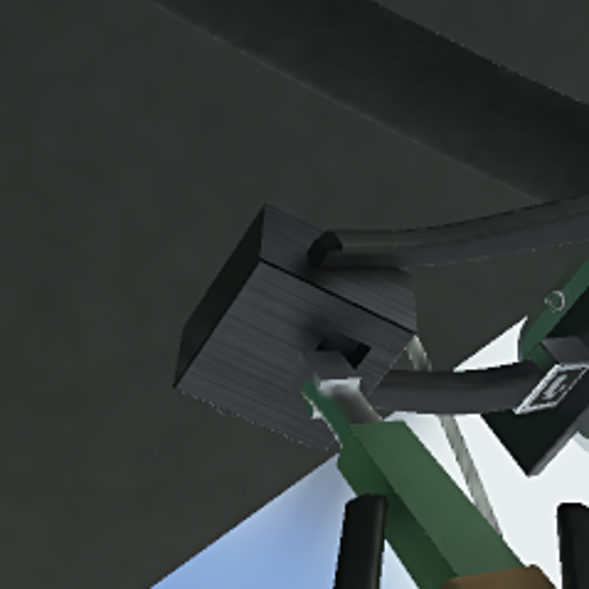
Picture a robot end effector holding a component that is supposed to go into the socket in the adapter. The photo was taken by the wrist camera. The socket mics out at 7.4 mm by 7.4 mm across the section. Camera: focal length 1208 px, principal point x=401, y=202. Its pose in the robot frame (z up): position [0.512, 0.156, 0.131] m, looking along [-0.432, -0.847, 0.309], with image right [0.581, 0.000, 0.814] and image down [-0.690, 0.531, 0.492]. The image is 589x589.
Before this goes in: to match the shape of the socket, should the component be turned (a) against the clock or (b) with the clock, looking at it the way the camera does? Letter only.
b

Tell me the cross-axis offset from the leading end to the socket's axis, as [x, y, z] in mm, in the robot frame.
[1.8, -0.2, 3.4]

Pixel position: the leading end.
x=314, y=368

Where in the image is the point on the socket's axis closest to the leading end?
x=339, y=370

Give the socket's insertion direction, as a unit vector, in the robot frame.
[-0.04, -1.00, -0.03]

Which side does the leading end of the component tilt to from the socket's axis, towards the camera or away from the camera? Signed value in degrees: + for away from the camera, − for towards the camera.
4

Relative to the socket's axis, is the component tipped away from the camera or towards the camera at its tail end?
Towards

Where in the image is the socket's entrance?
x=339, y=354

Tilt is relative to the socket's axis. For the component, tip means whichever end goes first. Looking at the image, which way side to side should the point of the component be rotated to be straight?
Right

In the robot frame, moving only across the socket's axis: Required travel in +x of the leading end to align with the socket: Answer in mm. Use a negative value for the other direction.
2

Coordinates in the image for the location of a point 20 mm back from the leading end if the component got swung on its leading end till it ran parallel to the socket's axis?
x=311, y=461

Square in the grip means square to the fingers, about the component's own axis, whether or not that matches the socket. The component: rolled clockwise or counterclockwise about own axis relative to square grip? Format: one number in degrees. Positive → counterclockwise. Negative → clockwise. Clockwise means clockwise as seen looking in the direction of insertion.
-14

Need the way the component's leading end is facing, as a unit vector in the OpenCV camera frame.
[-0.46, -0.42, 0.78]

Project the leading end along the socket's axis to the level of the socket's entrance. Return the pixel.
x=314, y=352

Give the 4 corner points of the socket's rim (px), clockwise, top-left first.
x=331, y=328, x=372, y=347, x=347, y=379, x=307, y=361

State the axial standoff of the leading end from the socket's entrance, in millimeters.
4
